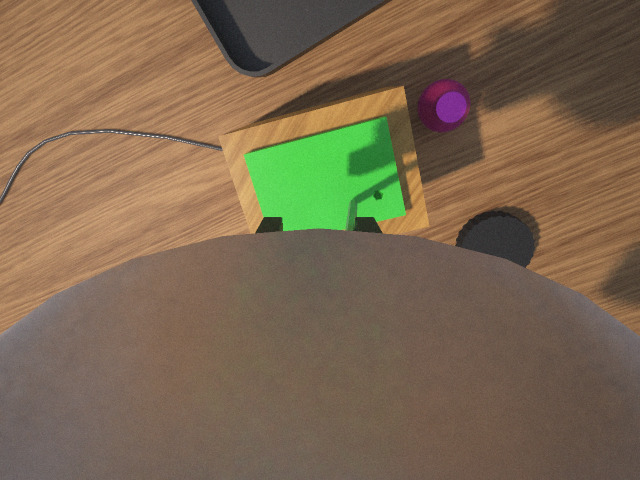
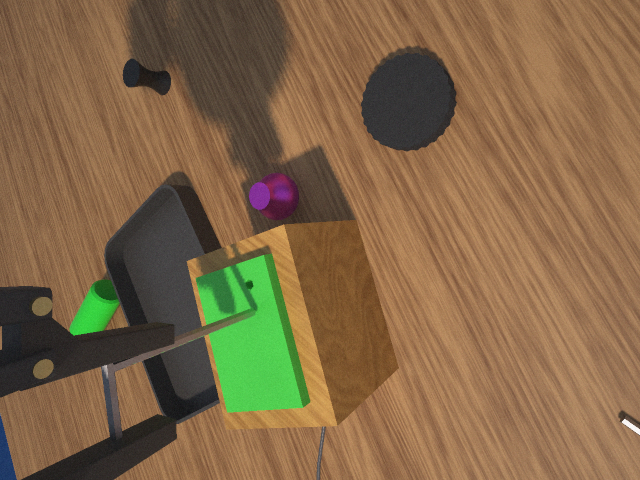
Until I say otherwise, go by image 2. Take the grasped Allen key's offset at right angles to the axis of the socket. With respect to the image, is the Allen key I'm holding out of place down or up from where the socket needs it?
down
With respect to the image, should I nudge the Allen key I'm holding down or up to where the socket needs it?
up
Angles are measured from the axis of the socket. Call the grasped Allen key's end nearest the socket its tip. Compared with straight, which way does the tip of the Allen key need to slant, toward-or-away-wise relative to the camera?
Away from the camera
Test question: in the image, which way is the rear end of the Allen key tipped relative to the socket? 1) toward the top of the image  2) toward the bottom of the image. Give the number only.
2
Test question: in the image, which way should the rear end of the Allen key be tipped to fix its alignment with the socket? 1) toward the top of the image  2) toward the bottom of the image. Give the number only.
1
